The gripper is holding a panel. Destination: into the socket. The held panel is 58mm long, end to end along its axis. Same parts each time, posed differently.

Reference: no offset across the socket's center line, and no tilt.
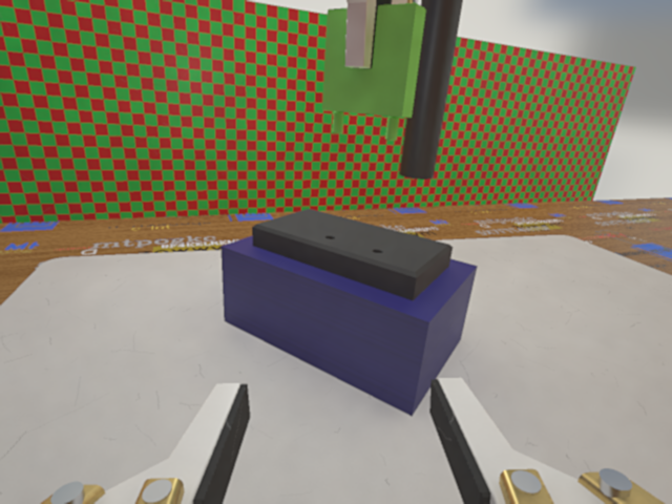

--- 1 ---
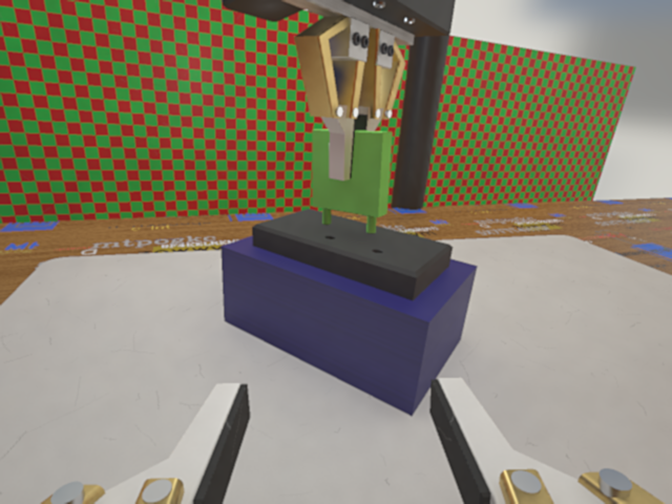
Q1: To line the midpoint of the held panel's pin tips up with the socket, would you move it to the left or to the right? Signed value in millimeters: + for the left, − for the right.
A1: -3.9
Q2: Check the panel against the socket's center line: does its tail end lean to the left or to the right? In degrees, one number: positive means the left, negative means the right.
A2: +3
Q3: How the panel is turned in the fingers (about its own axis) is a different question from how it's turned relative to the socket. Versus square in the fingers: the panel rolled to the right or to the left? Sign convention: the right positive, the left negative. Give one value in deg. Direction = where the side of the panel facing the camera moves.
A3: 0
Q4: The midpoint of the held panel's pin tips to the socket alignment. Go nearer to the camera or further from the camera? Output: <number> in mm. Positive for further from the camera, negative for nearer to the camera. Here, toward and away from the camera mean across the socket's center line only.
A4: -16.8
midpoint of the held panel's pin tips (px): (348, 228)
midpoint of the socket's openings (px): (353, 243)
